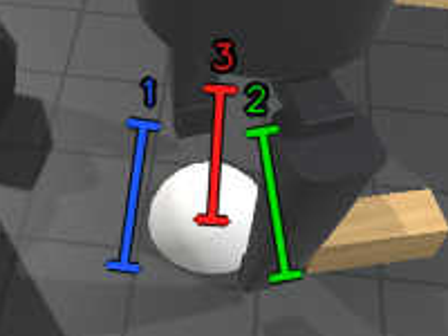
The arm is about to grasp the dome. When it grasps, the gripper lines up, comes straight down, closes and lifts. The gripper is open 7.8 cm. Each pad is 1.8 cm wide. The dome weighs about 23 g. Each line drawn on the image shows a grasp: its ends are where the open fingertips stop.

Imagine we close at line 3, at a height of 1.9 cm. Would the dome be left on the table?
Yes
